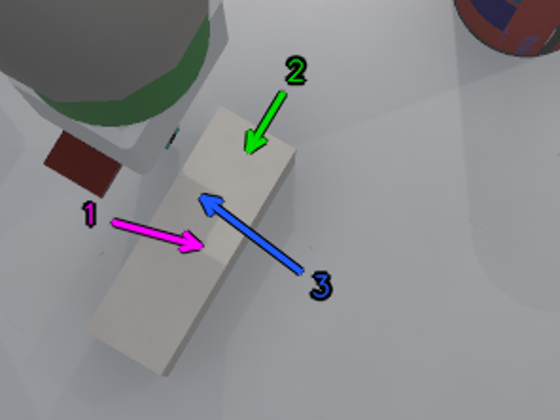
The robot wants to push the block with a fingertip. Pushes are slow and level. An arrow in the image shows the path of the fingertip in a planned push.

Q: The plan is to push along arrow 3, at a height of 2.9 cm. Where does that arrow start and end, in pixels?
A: From (299, 271) to (203, 198)

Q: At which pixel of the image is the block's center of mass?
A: (193, 243)

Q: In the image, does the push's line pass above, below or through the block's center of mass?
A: Above it

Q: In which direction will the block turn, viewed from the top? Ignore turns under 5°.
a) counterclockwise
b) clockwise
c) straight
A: a
